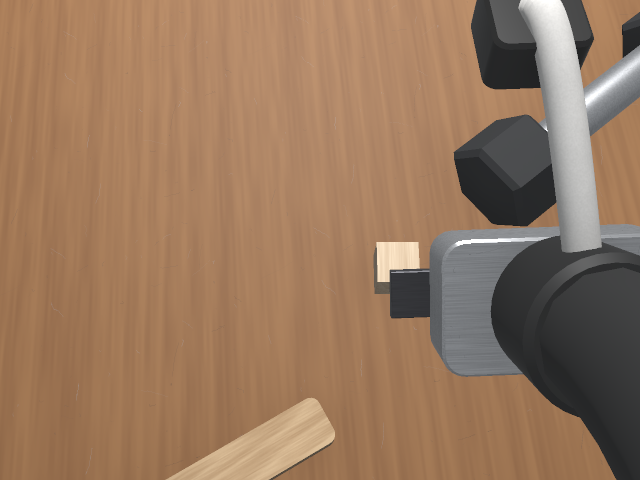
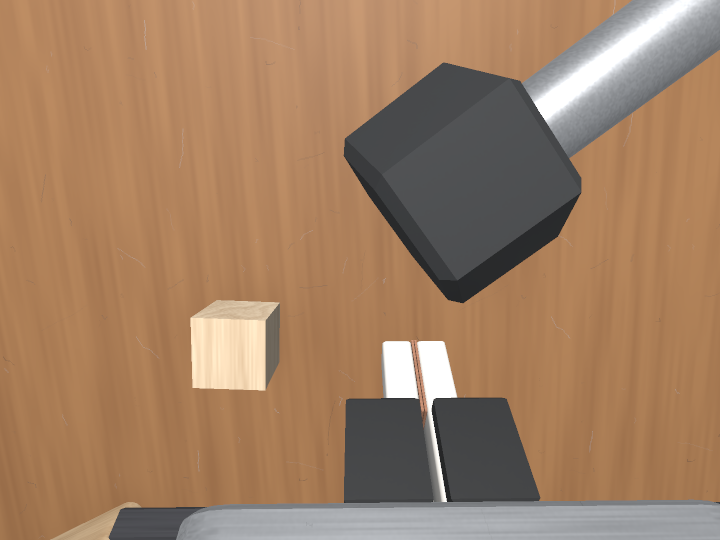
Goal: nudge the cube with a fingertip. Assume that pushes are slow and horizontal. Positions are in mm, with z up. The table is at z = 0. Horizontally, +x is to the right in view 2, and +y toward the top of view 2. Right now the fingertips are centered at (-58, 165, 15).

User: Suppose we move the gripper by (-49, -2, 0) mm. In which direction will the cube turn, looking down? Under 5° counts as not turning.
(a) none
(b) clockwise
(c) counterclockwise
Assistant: b

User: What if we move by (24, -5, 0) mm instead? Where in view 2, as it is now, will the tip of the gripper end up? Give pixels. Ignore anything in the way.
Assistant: (483, 366)

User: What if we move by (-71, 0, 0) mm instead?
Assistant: (193, 352)

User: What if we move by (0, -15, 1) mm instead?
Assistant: (411, 395)

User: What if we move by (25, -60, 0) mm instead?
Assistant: (478, 515)
